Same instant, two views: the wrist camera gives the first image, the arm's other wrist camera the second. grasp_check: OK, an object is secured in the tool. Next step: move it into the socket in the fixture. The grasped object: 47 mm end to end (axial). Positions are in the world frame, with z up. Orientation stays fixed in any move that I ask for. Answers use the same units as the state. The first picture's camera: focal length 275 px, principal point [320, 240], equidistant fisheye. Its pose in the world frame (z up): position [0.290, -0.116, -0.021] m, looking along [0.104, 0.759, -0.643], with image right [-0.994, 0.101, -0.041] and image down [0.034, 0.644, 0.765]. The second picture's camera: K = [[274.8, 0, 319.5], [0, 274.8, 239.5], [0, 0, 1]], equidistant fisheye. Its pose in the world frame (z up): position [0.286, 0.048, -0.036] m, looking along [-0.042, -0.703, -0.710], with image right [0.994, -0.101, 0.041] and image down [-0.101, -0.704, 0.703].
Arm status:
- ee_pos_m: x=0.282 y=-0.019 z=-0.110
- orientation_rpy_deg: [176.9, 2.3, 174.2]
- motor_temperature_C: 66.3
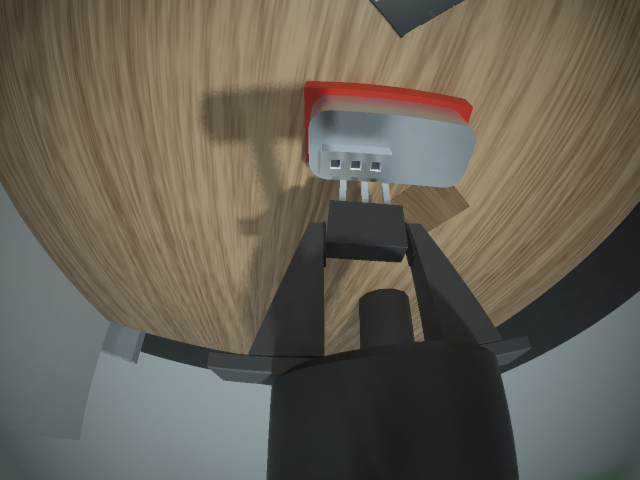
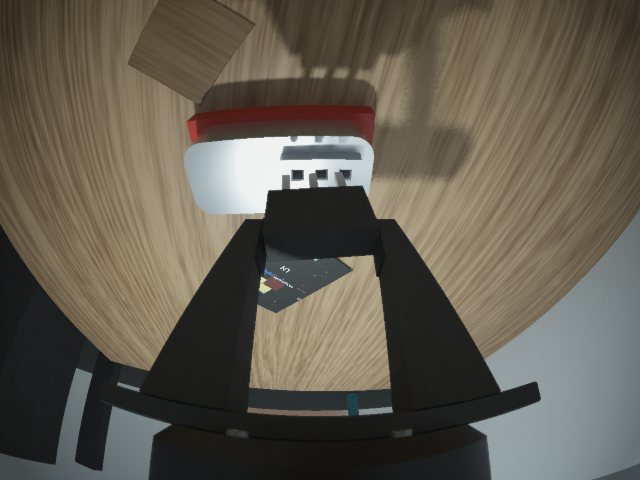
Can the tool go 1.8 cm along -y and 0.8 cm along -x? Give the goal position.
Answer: x=0.274 y=-0.037 z=-0.110
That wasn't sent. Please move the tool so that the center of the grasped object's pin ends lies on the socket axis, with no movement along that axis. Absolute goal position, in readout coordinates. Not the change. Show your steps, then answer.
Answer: Now at x=0.282 y=-0.019 z=-0.110
Move by x=0.004 y=-0.006 z=0.000
x: 0.282 + 0.004 = 0.286
y: -0.019 - 0.006 = -0.025
z: -0.110 + 0.000 = -0.110
So: x=0.286 y=-0.025 z=-0.110
